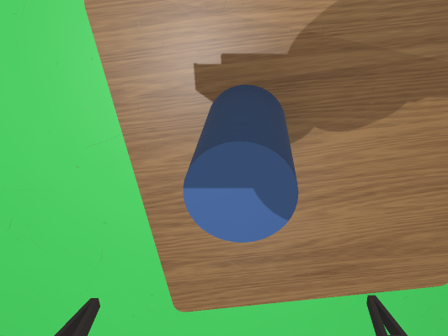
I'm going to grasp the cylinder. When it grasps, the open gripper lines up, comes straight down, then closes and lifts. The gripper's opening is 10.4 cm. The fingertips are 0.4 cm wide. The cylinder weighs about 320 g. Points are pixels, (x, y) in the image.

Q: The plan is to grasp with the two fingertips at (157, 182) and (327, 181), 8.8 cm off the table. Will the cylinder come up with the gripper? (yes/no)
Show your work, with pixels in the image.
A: Way in: clear.
The fingers overlap it by 3.0 cm from their tips.
Width at the pads: 6.0 cm
Once gripped, the pads press on it about 5° from head-on.
Weight: about 320 g
Center of mass: (244, 152), 0.8 cm horizontally from the middle of where it's gripped
The pads can hold that.
Answer: yes
